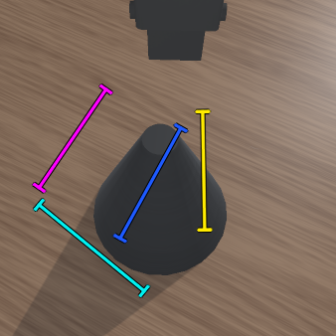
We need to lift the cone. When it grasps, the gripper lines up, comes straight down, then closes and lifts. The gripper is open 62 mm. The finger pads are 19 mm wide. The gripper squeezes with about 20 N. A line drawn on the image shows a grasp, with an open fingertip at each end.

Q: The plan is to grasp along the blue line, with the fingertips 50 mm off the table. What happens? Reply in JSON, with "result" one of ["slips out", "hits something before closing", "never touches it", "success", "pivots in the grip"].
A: {"result": "success"}
